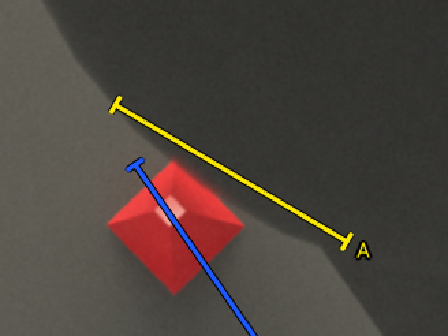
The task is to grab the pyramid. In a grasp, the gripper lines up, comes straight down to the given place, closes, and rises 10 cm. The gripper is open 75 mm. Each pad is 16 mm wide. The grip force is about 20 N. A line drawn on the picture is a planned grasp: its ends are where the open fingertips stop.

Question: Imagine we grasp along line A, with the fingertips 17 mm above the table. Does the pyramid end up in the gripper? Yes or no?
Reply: No
